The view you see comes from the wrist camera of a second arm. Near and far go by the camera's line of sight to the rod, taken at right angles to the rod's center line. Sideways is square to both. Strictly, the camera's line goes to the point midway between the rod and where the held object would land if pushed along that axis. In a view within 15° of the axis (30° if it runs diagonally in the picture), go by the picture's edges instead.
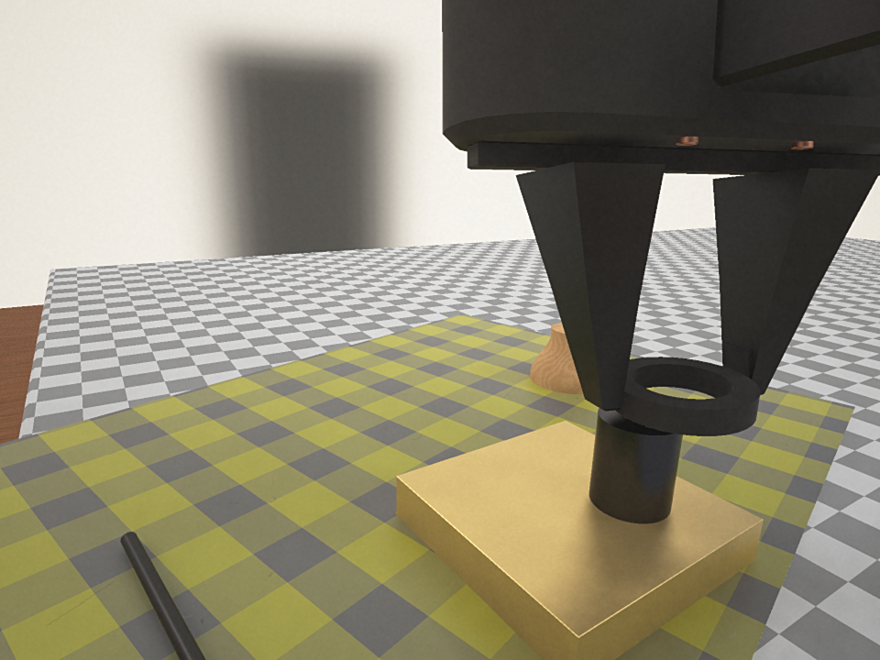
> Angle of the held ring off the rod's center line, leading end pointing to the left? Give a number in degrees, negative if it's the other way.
-2

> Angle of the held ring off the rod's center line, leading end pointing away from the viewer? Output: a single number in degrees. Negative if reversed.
+1

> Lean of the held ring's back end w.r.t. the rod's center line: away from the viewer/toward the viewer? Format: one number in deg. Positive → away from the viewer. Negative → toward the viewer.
-1

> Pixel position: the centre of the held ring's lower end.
(678, 404)

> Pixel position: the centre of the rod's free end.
(640, 416)

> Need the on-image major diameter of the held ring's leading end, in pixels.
151 px

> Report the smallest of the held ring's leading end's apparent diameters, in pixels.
54 px

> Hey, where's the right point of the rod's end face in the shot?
(684, 424)

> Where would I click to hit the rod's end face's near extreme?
(636, 433)

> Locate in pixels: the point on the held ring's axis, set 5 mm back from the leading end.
(680, 389)

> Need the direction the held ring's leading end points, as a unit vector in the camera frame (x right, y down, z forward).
[0.02, 0.96, 0.29]

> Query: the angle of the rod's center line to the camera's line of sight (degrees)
67°

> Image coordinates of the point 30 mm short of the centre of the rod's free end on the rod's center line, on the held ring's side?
(652, 323)

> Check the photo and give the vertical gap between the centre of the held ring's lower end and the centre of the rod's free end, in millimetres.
5.9 mm

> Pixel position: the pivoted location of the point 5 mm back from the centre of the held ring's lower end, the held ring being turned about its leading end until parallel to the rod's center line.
(680, 389)

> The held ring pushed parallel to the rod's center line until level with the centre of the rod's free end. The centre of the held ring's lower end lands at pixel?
(675, 422)
